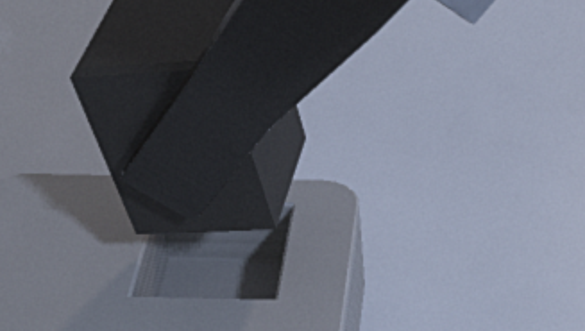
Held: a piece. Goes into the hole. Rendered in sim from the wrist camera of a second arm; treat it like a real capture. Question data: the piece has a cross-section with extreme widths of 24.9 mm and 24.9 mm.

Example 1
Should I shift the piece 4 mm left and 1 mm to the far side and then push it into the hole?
No. Tilt the piece's tail end 8° right and 3° to the near side, pivoting on its bottom. Turn it 5° counterclockwise, as seen from its tail end. Then make that move, and slide it straight in.
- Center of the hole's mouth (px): (214, 247)
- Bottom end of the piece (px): (224, 189)
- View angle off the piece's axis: 55°
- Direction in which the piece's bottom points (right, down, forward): [0.15, 0.69, 0.71]
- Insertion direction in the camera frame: [-0.01, 0.68, 0.73]
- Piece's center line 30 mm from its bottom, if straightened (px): (201, 41)
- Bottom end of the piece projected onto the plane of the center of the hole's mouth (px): (234, 248)
